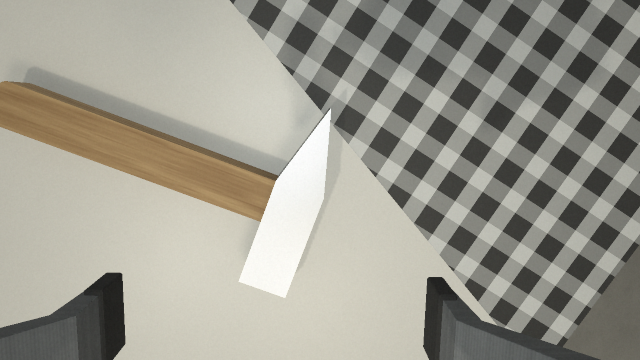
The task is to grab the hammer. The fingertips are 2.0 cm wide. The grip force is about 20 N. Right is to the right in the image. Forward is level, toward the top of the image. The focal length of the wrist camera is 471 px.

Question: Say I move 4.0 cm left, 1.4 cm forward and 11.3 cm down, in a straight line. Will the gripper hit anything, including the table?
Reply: No.

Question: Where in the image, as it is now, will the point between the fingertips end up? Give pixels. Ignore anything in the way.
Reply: (216, 195)

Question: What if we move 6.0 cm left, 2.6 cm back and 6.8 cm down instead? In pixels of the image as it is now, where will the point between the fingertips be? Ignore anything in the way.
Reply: (154, 301)

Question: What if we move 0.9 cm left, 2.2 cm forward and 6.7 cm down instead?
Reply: (266, 196)

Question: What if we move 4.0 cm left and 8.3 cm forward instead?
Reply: (126, 28)

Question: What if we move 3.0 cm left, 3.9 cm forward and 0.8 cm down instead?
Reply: (178, 181)

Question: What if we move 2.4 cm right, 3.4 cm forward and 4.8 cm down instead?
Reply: (345, 176)

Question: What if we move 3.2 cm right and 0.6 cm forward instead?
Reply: (379, 290)

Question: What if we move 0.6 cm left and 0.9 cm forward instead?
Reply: (255, 283)

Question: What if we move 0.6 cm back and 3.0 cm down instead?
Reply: (282, 291)
